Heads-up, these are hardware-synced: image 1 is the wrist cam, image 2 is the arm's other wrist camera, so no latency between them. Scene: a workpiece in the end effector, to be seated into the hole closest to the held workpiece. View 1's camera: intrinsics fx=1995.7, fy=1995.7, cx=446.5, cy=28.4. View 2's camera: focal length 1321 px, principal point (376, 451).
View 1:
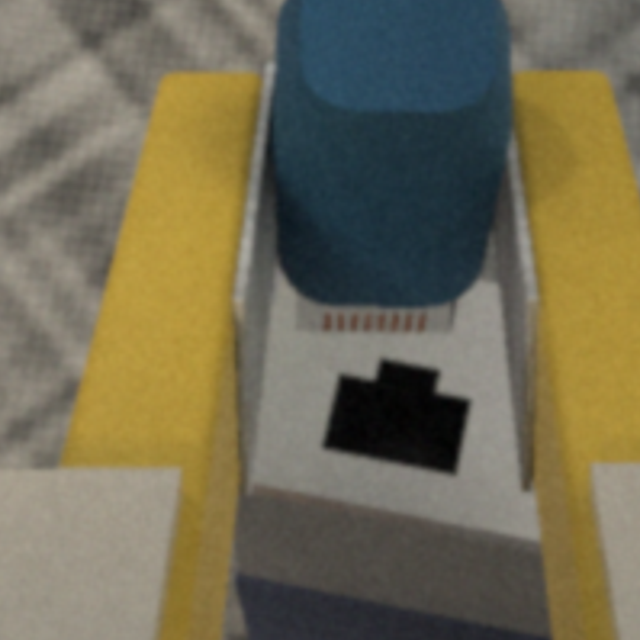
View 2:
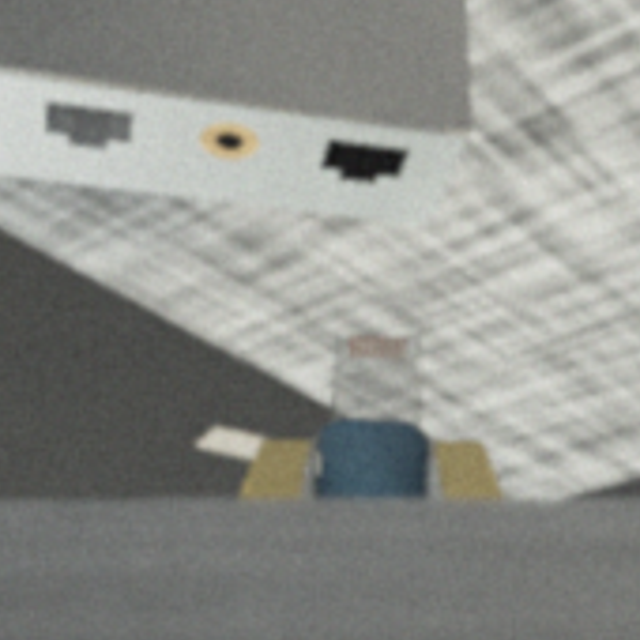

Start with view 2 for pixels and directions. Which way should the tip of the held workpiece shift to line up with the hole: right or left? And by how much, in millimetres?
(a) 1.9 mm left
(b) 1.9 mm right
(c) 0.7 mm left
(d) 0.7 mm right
a

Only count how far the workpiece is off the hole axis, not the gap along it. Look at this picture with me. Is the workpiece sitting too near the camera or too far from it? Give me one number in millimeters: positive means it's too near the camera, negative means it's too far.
+1.1 mm

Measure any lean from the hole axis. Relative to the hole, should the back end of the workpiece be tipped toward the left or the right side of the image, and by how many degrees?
Toward the right side, 2 degrees

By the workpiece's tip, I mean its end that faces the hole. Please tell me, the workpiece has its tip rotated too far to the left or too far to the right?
Too far to the right.

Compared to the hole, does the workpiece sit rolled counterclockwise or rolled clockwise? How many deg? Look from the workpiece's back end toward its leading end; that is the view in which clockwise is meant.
counterclockwise, 12 deg

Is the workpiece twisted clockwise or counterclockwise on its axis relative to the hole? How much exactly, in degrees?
counterclockwise, 12 deg

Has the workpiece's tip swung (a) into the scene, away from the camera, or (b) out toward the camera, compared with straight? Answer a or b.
a
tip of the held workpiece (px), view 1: (373, 292)
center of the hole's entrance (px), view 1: (397, 423)
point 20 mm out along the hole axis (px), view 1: (398, 339)
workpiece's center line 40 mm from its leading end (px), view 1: (397, 37)
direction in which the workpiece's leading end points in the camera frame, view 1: [-0.07, 0.49, 0.87]
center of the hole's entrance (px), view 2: (364, 159)
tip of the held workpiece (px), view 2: (378, 345)
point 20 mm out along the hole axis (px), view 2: (364, 274)
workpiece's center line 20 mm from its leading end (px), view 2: (372, 476)
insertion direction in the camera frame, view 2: [0.00, -0.91, 0.41]
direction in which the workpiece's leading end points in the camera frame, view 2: [0.04, -0.90, 0.44]
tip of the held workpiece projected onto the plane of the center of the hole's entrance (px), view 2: (377, 154)
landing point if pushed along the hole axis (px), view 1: (375, 435)

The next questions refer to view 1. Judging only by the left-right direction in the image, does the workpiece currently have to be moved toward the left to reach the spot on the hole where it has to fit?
No

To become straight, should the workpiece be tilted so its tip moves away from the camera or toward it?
It should be tilted so its tip moves toward the camera.

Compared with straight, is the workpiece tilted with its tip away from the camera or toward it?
It's tilted with its tip away from the camera.
